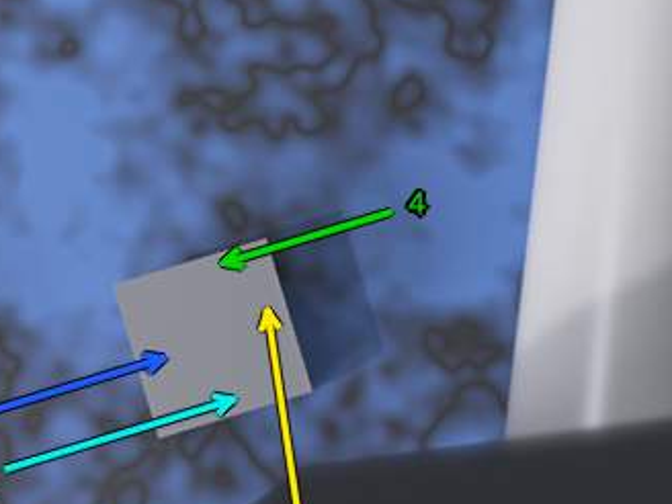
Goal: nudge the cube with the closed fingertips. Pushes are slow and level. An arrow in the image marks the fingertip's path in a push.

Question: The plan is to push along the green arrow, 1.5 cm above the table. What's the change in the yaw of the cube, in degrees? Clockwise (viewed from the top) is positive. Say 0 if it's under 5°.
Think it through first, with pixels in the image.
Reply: The push goes from [389, 212] to [223, 263].
In the image, it goes mostly left.
The center of mass is at [216, 340].
The push's line passes above the center of mass.
Pushing left, above the center of mass, turns it counterclockwise.
Answer: -33
